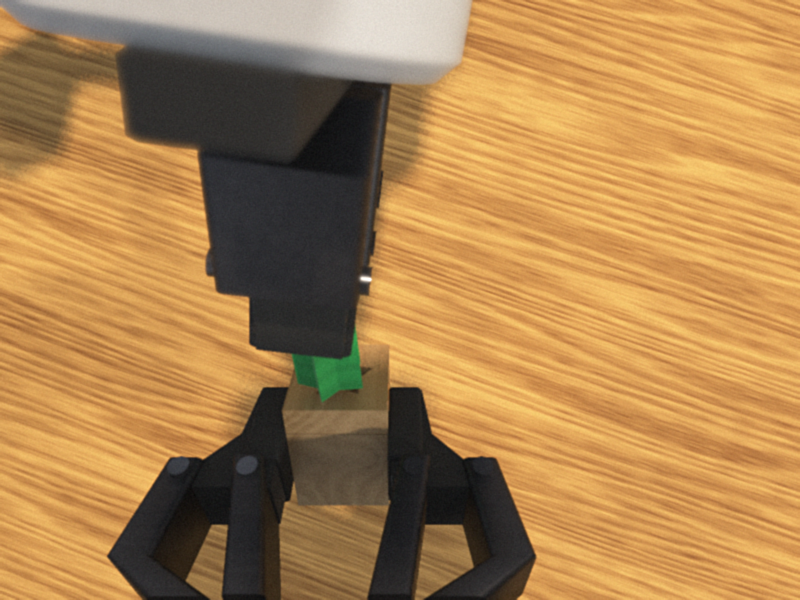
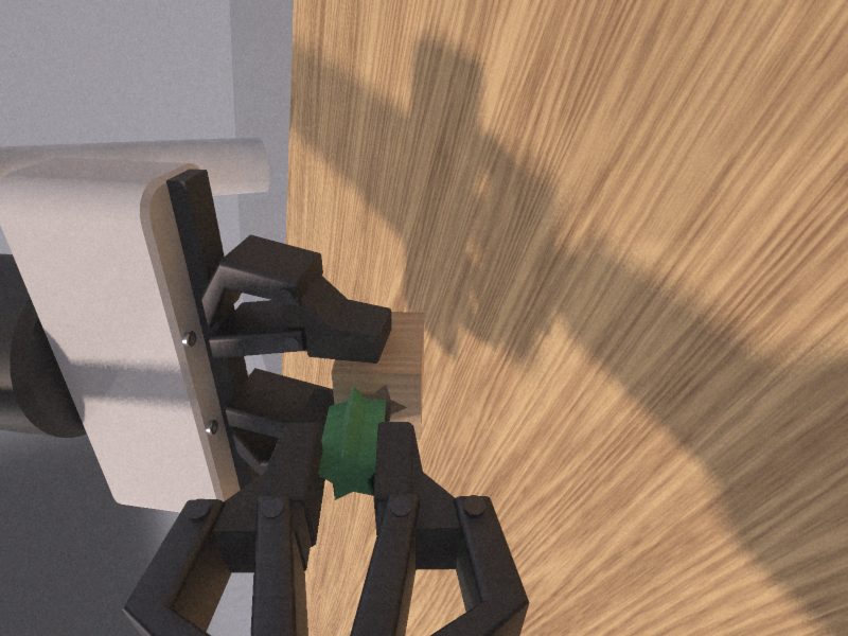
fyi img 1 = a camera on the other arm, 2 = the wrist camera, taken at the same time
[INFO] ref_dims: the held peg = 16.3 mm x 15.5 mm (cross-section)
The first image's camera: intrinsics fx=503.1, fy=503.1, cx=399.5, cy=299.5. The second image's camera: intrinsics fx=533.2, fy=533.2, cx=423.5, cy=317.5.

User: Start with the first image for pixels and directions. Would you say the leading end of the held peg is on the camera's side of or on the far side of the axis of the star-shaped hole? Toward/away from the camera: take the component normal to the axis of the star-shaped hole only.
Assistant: camera's side
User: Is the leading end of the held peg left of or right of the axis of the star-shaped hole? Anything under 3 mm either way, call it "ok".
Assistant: ok
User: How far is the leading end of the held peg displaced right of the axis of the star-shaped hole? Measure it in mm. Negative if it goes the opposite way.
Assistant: -1.7
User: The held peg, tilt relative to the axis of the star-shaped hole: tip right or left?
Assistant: right
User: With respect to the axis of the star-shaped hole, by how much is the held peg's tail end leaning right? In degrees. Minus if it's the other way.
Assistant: -4
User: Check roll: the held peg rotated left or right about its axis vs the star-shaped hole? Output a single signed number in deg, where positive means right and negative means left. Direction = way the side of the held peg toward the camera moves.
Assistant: 25
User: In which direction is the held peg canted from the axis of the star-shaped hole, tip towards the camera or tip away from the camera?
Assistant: towards
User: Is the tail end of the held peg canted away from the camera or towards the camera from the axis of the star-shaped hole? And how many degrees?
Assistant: 3 degrees away
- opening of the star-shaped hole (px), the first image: [340, 374]
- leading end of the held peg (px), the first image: [333, 380]
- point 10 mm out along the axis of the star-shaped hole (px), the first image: [337, 343]
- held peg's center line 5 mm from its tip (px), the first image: [330, 364]
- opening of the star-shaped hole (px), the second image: [377, 406]
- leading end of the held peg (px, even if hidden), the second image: [359, 409]
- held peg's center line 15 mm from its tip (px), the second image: [354, 443]
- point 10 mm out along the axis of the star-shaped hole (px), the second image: [374, 430]
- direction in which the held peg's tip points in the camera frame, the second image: [-0.02, -0.44, 0.90]
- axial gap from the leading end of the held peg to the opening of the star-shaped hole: 2.4 mm
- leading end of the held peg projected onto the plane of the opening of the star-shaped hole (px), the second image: [360, 404]
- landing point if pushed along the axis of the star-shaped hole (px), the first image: [334, 388]
